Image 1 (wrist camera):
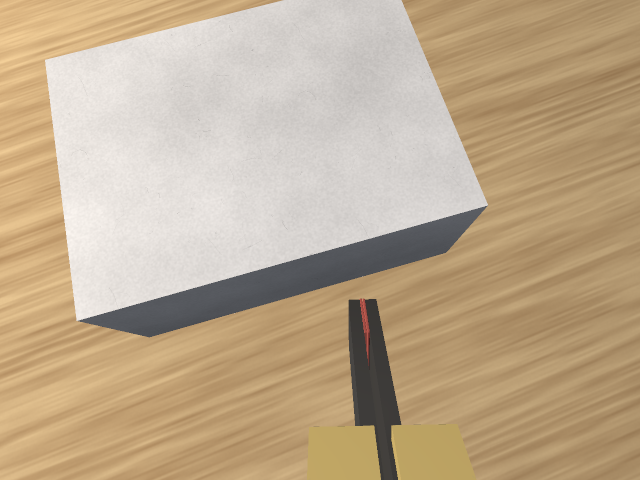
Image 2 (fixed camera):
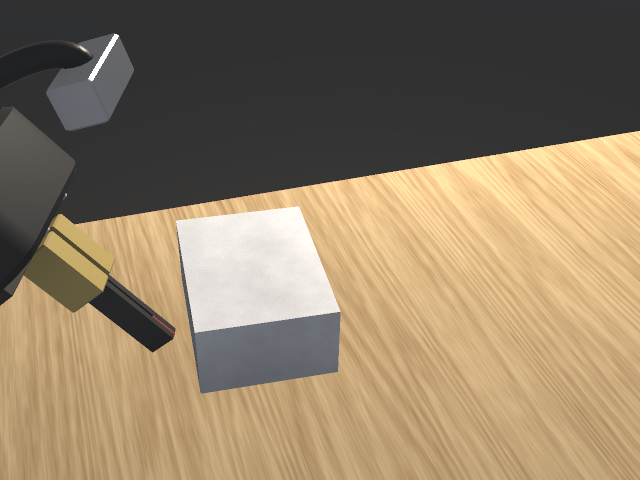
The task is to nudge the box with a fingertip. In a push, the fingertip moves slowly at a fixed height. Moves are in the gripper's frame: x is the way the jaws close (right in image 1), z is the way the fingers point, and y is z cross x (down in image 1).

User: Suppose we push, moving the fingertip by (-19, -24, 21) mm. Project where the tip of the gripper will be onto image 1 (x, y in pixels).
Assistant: (305, 232)

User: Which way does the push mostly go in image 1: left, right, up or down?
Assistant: up

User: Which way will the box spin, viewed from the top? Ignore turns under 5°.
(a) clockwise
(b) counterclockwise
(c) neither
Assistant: c

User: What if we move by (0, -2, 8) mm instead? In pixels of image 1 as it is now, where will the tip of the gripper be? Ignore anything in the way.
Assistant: (360, 304)

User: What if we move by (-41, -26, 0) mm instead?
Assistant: (233, 256)
